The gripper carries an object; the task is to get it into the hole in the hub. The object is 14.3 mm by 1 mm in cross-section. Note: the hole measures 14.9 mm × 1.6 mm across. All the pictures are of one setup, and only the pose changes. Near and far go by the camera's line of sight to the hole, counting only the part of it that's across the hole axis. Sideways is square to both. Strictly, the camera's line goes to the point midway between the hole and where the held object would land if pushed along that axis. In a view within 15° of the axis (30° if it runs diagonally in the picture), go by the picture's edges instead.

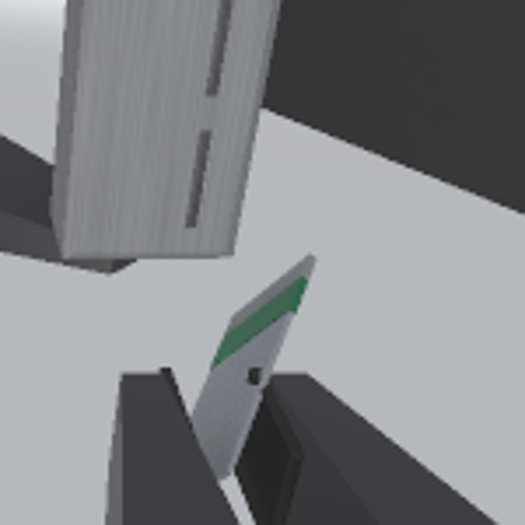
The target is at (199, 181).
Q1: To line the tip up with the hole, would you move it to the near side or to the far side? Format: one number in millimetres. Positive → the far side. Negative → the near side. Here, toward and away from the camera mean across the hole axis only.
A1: -2.0

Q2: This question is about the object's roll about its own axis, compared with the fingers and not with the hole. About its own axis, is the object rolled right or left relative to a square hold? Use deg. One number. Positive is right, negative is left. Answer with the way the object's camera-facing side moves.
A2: 24

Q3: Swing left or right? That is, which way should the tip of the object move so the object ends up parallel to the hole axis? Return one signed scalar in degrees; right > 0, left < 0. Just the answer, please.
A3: -31
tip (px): (272, 288)
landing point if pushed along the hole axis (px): (211, 188)
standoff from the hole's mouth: 30.7 mm

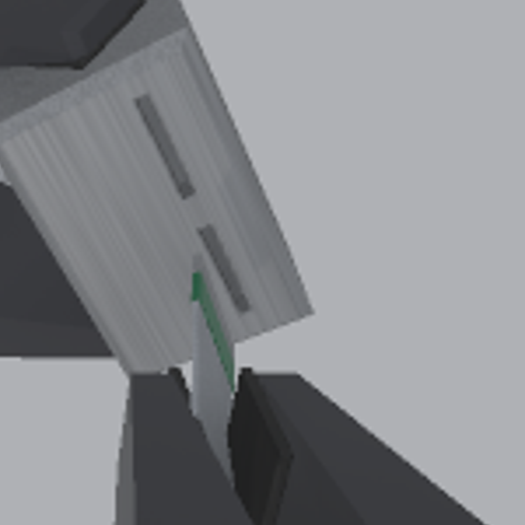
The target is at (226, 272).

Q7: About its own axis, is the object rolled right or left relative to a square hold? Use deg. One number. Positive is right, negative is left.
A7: -26

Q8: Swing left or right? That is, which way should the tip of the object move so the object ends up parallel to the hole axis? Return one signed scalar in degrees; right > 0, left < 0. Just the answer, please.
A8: -8
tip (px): (213, 300)
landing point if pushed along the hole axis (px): (206, 272)
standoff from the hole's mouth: 6.2 mm

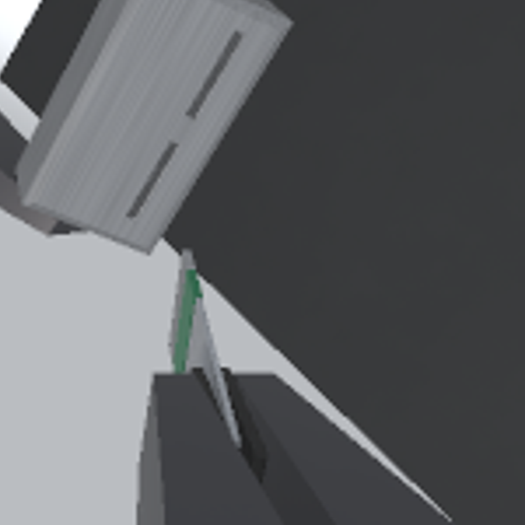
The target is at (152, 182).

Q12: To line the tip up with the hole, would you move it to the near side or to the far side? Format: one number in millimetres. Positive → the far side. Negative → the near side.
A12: 9.9

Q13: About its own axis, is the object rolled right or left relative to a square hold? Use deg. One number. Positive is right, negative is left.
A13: -2

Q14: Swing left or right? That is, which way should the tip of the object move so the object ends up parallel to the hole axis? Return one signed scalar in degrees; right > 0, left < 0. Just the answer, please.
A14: -5
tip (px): (179, 300)
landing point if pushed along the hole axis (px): (113, 141)
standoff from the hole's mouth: 55.9 mm

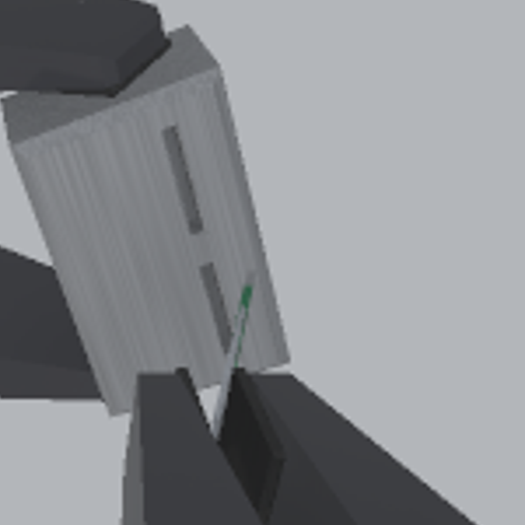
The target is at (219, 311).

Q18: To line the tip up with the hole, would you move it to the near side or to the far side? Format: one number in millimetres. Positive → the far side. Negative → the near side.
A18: 2.9

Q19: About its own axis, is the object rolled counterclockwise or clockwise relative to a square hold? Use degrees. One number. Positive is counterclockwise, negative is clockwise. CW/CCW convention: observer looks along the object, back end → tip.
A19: -1

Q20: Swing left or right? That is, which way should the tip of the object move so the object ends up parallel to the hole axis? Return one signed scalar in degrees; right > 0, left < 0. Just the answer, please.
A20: -16
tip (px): (241, 322)
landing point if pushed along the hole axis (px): (225, 289)
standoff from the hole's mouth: 8.5 mm

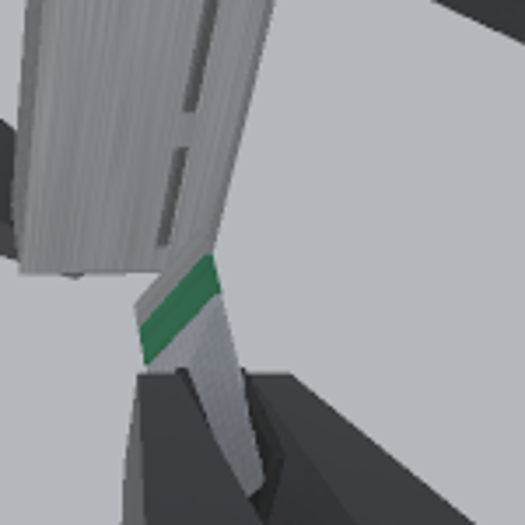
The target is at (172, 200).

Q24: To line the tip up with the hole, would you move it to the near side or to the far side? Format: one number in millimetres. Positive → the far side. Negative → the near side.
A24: -0.4

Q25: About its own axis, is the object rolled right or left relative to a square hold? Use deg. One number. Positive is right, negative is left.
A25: 22

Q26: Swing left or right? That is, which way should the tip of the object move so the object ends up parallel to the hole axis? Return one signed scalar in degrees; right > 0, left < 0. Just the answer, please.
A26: -3
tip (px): (168, 269)
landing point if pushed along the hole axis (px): (150, 210)
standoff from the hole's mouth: 12.4 mm

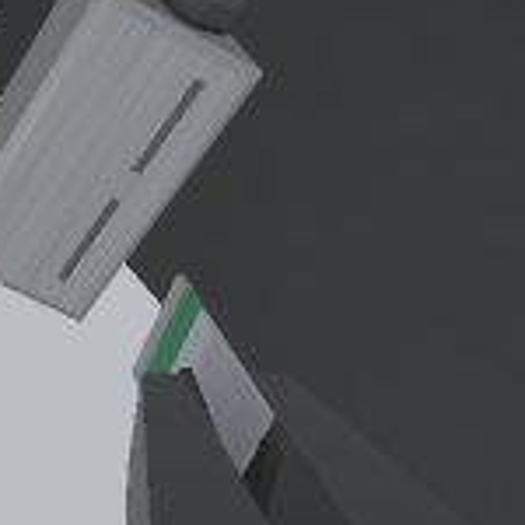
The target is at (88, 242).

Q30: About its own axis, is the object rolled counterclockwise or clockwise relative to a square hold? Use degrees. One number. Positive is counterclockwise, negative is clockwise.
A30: -18

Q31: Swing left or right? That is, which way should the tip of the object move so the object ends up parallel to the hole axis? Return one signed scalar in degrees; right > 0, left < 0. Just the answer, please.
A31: 4
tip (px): (157, 325)
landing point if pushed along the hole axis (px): (122, 230)
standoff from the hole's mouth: 26.7 mm

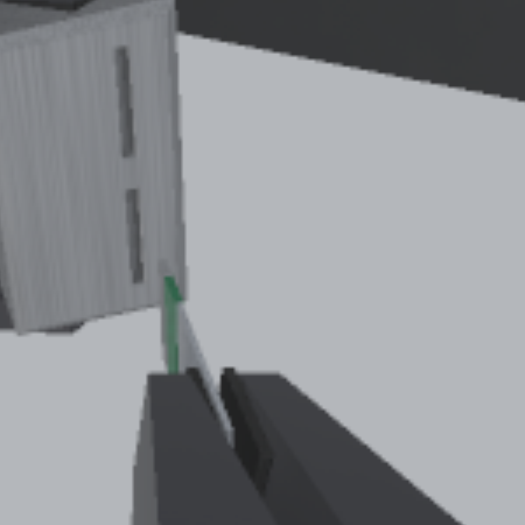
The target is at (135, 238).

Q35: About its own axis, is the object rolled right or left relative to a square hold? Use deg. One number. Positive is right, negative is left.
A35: -10

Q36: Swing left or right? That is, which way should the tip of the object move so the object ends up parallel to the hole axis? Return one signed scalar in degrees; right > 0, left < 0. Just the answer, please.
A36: -5
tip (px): (164, 309)
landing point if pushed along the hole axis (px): (123, 239)
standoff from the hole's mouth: 20.1 mm
